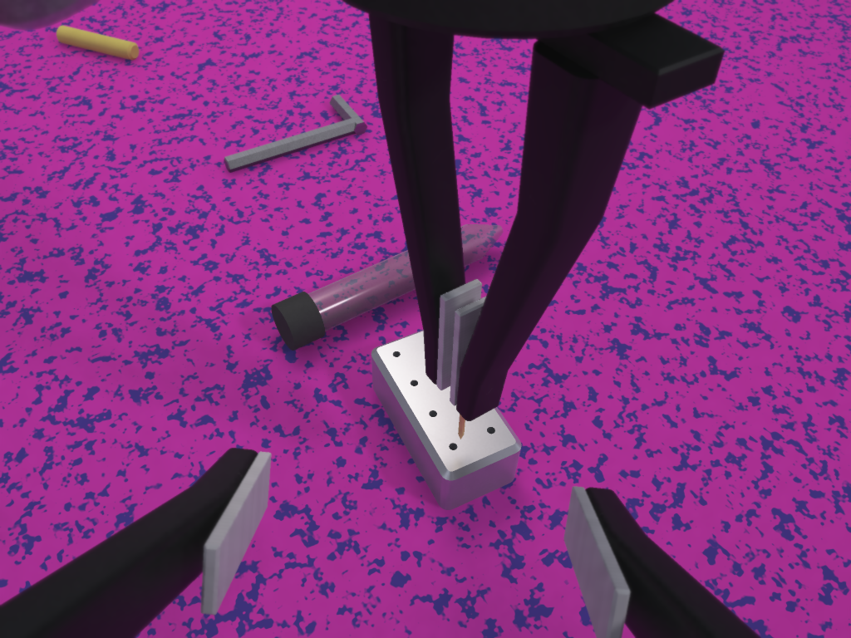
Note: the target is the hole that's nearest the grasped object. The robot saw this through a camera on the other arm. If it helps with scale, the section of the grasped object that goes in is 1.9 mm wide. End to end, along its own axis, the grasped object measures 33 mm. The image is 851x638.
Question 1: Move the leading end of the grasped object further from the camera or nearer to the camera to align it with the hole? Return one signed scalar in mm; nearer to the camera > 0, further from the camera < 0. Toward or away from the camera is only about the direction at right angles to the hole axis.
-0.4
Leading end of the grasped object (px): (460, 438)

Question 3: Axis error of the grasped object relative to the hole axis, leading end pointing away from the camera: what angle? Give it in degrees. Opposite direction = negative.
-2

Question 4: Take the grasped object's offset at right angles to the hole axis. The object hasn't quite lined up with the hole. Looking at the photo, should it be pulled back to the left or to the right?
It should be pulled back to the left.
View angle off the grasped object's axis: 35°
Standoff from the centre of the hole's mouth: 5.5 mm
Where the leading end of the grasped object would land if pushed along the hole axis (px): (459, 448)
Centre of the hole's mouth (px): (453, 446)
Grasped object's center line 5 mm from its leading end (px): (461, 429)
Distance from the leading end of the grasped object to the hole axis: 2.1 mm
